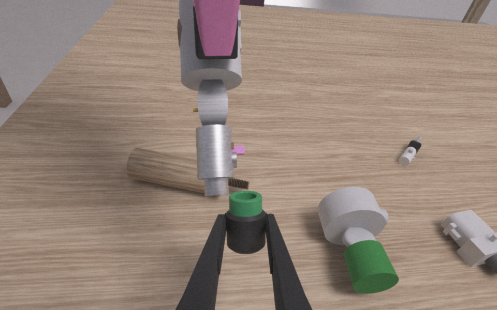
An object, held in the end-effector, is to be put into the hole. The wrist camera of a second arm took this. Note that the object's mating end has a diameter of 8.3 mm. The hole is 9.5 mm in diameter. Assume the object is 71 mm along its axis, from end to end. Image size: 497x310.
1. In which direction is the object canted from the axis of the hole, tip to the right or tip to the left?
Right
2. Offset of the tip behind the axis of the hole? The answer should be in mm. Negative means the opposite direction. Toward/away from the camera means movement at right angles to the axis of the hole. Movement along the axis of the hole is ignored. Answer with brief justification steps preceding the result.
Tip at (216, 195), hole at (245, 195)
Gap along the axis ≈ 9.4 mm
Pushed straight in, it lands at (217, 220)
Its miss has a component of 23.9 px toward the viewer
Scale that way ≈ 0.95 px/mm
Offset = 23.9 / 0.95 = 25.2 mm
Answer: -25.2
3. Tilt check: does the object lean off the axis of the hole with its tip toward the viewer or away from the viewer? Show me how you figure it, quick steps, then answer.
If it were straight, the object would be seen about 71° from end-on
It's seen about 90° from end-on
Its tail end leans 90 - 71 = 19° away from the viewer, so its tip points toward the viewer
Answer: Toward
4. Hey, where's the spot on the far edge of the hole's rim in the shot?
(244, 192)
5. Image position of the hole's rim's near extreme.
(246, 199)
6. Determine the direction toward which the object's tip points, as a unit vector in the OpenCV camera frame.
[0.06, 0.99, -0.14]
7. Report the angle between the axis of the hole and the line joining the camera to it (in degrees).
70
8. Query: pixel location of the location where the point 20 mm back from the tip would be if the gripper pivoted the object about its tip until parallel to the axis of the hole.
(214, 137)
